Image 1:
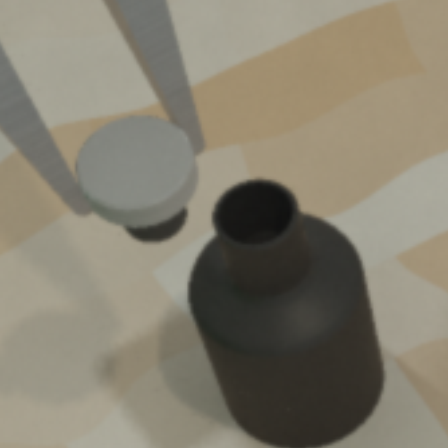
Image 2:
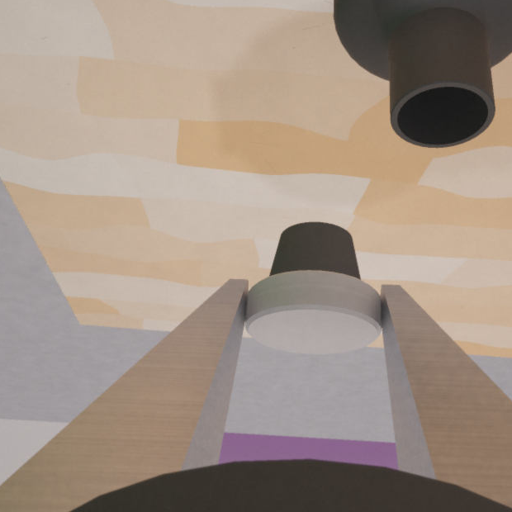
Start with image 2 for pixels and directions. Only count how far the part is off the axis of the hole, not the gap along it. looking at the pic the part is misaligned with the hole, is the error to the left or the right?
to the left
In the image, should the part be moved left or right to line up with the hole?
Right
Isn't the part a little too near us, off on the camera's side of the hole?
No
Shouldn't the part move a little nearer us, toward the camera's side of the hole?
Yes
